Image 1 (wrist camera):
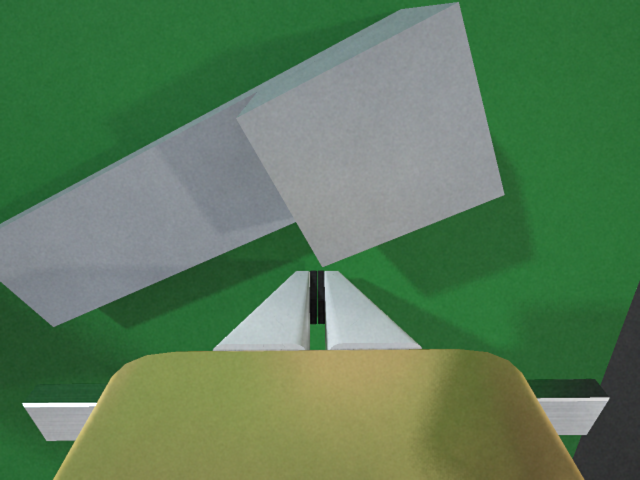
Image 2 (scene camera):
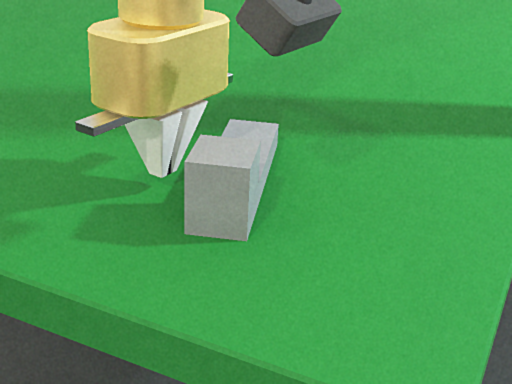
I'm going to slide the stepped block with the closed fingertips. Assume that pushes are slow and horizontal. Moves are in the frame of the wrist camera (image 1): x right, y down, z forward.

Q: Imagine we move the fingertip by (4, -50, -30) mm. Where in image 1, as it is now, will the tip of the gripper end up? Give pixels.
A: (332, 114)

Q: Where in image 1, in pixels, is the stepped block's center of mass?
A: (244, 177)

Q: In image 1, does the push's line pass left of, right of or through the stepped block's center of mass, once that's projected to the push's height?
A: Right of it

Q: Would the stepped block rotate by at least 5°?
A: Yes.

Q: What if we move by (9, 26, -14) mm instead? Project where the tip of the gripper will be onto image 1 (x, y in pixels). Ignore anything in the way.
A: (344, 369)

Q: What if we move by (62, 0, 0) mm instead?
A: (489, 282)
